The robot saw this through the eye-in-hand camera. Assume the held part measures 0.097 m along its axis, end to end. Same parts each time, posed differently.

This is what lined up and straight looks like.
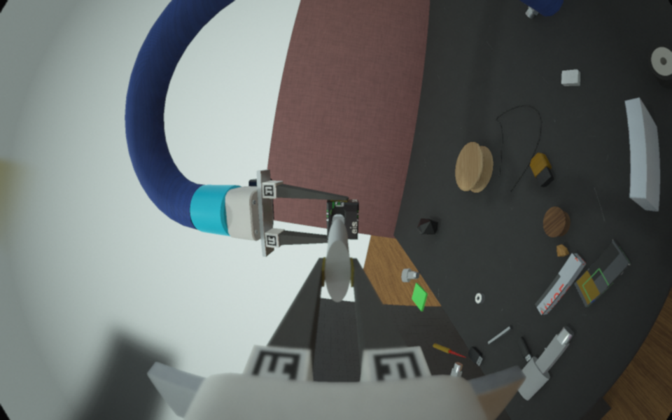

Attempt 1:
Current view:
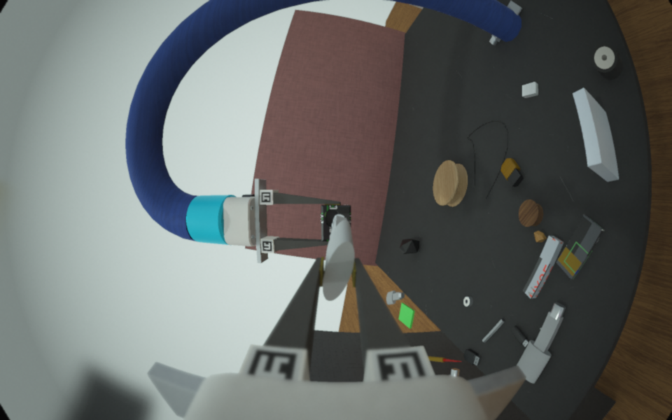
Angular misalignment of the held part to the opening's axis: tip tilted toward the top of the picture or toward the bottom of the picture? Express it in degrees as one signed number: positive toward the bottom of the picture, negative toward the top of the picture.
-10
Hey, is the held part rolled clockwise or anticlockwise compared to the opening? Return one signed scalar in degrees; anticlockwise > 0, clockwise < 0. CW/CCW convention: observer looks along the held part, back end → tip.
-16
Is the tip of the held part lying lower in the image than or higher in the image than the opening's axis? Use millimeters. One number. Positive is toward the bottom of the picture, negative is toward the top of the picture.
0.0
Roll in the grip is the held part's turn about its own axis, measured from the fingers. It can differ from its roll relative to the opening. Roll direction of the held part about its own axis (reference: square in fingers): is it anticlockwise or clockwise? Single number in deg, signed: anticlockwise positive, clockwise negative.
-16
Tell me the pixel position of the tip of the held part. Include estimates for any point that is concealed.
(338, 222)
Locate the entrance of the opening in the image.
(332, 218)
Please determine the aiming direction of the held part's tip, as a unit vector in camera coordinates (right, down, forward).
[0.00, -0.22, 0.97]

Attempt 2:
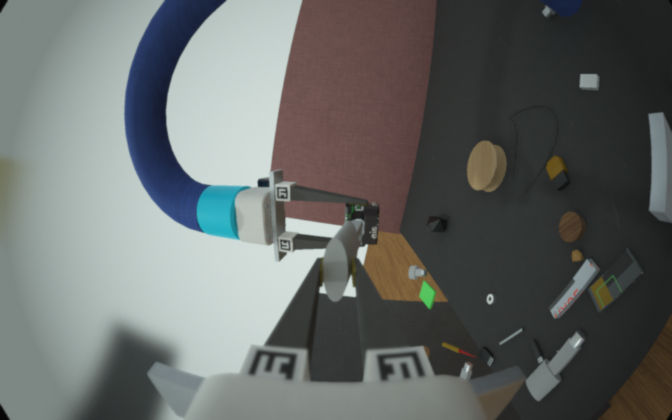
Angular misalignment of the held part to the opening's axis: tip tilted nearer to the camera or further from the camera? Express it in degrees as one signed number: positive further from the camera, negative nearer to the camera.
7
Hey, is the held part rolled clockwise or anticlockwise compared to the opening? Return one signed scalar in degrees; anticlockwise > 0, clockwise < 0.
0
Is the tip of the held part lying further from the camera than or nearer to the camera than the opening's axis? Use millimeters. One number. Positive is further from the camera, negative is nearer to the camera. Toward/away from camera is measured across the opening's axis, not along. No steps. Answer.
2.3
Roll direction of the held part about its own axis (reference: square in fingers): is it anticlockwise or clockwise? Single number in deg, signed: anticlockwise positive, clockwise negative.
0
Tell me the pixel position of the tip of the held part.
(358, 227)
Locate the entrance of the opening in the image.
(357, 220)
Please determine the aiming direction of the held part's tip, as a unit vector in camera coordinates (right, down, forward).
[0.21, -0.17, 0.96]

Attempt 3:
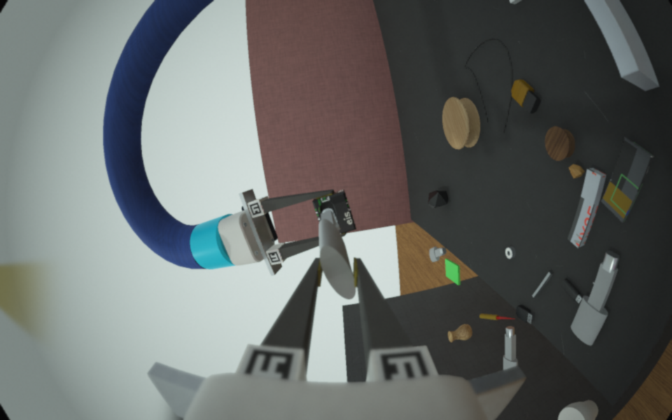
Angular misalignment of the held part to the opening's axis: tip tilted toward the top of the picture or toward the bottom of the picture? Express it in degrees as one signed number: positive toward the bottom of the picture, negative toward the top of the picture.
-6
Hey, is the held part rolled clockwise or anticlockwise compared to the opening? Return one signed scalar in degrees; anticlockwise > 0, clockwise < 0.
5
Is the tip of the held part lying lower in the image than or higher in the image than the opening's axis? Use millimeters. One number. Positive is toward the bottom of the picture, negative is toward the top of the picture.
1.8
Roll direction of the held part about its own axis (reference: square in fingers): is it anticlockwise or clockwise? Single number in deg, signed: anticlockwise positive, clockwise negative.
23
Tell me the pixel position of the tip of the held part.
(329, 216)
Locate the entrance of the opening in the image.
(328, 211)
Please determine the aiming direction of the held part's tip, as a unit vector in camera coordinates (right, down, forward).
[-0.09, -0.29, 0.95]
